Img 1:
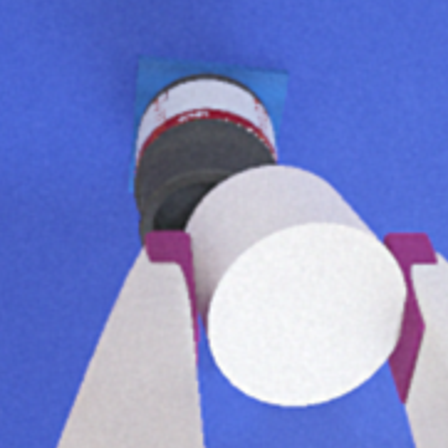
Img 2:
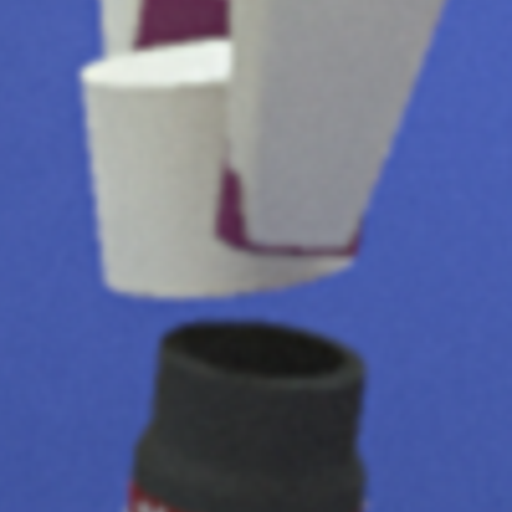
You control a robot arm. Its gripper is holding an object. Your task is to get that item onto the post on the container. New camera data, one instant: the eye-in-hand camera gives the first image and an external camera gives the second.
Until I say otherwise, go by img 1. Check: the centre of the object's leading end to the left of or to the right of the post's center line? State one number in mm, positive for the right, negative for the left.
10.7
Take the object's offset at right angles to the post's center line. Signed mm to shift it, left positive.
10.7 mm
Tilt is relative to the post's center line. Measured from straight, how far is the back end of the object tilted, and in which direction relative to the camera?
9°, toward the camera
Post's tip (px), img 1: (208, 232)
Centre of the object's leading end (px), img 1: (268, 249)
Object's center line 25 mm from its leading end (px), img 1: (305, 312)
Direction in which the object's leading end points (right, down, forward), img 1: [-0.17, -0.43, 0.89]
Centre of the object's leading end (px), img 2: (229, 269)
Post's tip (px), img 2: (263, 350)
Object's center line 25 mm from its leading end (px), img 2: (208, 76)
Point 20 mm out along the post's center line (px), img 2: (280, 197)
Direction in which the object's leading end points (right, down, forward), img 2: [0.11, 0.99, 0.07]
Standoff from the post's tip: 7.2 mm
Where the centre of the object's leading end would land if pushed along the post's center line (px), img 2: (223, 323)
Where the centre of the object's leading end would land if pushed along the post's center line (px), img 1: (265, 228)
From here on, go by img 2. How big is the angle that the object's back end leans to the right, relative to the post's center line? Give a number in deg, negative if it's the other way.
-13
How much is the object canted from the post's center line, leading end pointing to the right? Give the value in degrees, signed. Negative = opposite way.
13
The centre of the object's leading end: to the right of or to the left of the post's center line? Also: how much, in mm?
Left, 5.3 mm
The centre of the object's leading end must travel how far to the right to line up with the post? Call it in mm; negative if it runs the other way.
5.3
